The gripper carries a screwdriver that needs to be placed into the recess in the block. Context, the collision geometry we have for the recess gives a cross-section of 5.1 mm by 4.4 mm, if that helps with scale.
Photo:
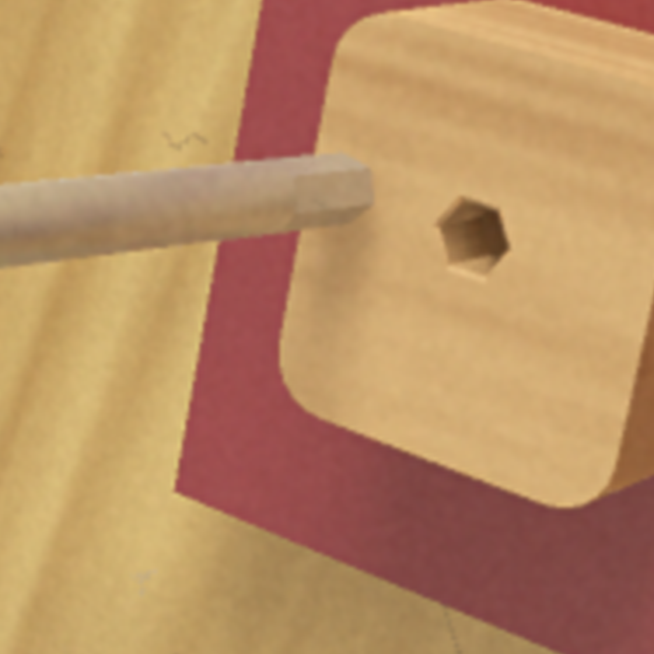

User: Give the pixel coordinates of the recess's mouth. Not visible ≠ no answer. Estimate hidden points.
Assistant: (472, 238)

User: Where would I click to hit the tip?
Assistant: (347, 188)

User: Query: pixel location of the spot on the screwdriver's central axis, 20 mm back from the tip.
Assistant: (174, 207)

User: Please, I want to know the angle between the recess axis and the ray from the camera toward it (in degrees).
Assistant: 30

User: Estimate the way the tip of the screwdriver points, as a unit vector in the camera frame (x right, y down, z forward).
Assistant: [0.67, -0.06, 0.74]

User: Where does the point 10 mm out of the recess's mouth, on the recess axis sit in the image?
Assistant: (390, 259)

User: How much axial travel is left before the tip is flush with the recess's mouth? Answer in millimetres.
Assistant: 1.1 mm

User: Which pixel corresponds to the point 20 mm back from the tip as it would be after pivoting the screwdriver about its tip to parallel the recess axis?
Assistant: (172, 225)

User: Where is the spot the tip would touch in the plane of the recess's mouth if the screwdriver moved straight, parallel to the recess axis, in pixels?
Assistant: (357, 186)

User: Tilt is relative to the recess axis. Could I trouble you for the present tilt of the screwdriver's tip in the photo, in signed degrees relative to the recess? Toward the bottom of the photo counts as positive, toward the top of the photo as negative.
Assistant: +3°

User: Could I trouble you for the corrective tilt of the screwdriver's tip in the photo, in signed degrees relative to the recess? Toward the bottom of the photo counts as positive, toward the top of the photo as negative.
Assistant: -3°

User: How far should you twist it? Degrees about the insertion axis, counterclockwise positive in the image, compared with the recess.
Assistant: +10

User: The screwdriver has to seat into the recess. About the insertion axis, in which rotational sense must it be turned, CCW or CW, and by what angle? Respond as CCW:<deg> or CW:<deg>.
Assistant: CCW:10

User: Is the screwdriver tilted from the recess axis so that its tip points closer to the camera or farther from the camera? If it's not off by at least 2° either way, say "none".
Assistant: none

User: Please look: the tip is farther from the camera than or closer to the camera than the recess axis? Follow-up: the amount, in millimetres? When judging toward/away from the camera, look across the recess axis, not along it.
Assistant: 7.3 mm farther

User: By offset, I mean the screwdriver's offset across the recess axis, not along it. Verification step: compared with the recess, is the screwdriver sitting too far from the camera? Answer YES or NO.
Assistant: YES
